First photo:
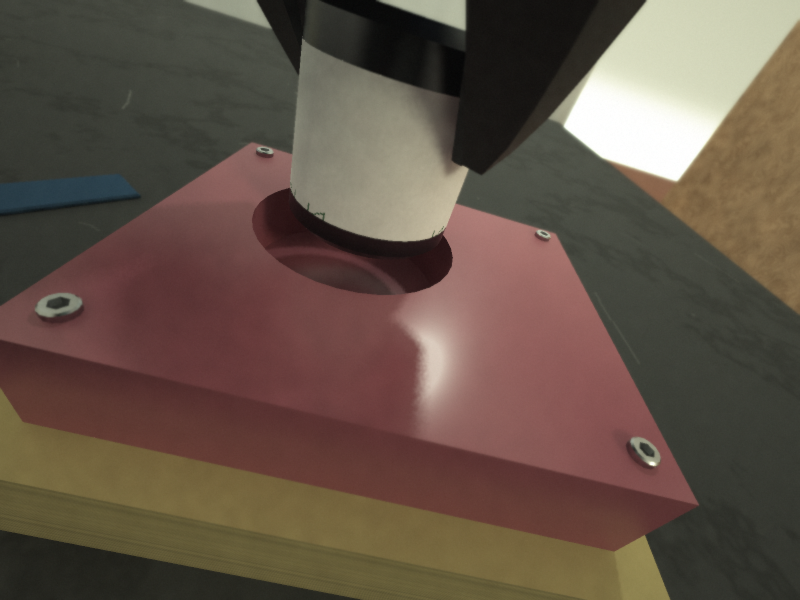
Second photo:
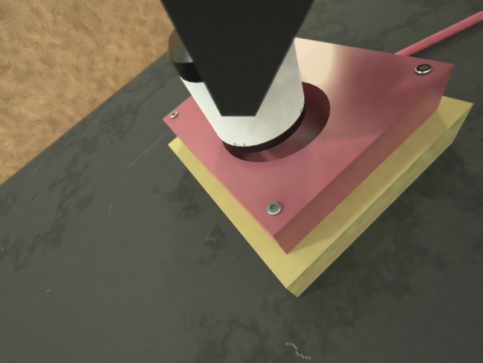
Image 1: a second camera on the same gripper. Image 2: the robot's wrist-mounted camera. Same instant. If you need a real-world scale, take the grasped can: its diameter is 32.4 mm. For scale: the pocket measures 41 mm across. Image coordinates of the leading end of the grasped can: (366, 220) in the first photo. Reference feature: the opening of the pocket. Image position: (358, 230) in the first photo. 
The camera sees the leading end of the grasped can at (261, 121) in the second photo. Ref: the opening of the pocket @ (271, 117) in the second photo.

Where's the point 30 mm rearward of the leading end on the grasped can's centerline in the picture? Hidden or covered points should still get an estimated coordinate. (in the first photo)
(404, 59)
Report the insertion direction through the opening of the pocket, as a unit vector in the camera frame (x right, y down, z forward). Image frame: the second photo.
[0.37, 0.53, 0.77]
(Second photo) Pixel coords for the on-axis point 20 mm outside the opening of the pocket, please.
(253, 68)
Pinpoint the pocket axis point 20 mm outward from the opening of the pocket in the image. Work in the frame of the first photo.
(381, 130)
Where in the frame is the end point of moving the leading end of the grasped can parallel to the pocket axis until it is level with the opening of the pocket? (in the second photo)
(262, 123)
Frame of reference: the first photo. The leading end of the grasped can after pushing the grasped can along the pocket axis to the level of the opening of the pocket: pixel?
(366, 223)
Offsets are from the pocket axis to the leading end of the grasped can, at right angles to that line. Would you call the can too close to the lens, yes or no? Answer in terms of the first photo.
No
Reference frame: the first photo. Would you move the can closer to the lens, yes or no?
Yes
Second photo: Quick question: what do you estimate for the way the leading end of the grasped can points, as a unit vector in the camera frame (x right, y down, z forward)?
[0.37, 0.53, 0.77]
